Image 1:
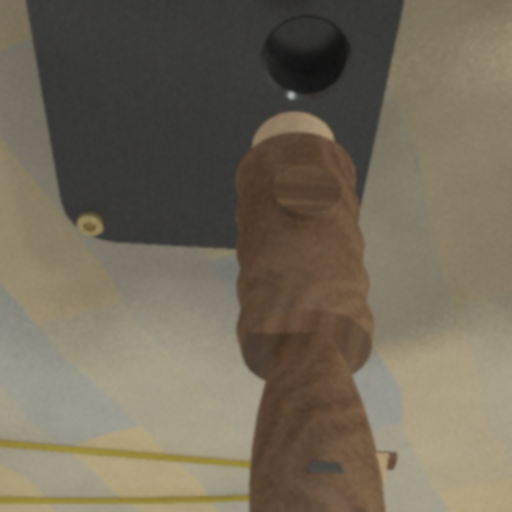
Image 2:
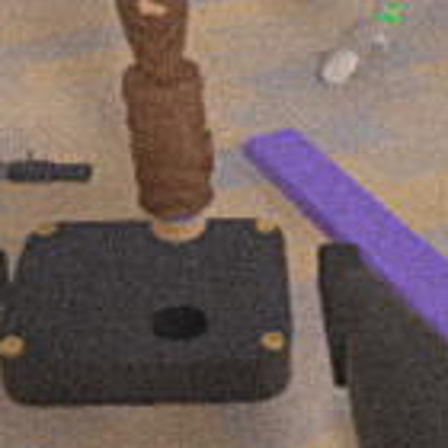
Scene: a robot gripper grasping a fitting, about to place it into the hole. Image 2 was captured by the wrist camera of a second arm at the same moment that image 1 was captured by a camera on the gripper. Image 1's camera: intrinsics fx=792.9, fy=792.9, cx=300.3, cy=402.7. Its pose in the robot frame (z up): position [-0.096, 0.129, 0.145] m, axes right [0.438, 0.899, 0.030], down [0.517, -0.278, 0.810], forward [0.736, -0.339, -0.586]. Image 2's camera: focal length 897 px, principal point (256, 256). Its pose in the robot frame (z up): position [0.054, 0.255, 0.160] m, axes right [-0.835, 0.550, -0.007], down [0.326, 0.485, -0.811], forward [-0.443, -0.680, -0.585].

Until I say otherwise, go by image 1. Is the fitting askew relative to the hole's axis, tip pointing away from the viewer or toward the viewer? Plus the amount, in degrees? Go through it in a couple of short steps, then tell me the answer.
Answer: Tip at (293, 145)
50 mm back along its center line: (311, 421)
If it were straight, that would be at (303, 411)
The difference has a component of 10.7 px away from the viewer
At about 4.87 px/mm, that's 10.7 / 4.87 = 2.2 mm
Its back end leans asin(2.2 / 50) = 3° that way, so its tip points toward the viewer
Final answer: toward, 3°
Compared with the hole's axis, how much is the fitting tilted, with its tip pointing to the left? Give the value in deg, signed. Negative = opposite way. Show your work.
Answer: Tip at (293, 145)
50 mm back along its center line: (311, 421)
If it were straight, that would be at (303, 411)
The difference has a component of 6.9 px to the right
At about 8.5 px/mm, that's 6.9 / 8.5 = 0.8 mm
Its back end leans asin(0.8 / 50) = 1° that way, so its tip points to the left
Final answer: +1
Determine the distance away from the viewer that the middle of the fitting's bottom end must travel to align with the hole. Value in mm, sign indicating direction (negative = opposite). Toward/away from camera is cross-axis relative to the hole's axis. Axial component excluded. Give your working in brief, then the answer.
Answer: Image 1: tip at (293, 145), hole at (306, 59)
Image 2: tip at (179, 226), hole at (179, 320)
Let g be the gap along the axis, d the offset away from image 1's camera, and s the offset to the right in image 1
s ≈ -2.8 mm
In image 1 it looks 11.9 mm out along the axis: 0.51 g + 0.86 d + 0.02 s = 11.9
In image 2 it looks 22.3 mm out along the axis: 0.77 g - 0.04 d - 0.64 s = 22.3
Solving: g = 26.5 mm, d = -1.8 mm
Final answer: +1.8
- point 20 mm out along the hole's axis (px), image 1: (310, 129)
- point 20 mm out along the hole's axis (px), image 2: (174, 256)
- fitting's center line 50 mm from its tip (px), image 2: (155, 25)
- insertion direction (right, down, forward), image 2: [0.01, 0.81, 0.58]
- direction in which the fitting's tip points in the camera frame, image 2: [0.05, 0.80, 0.60]
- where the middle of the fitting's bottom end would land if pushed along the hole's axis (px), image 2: (185, 312)
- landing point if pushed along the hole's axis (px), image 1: (289, 50)
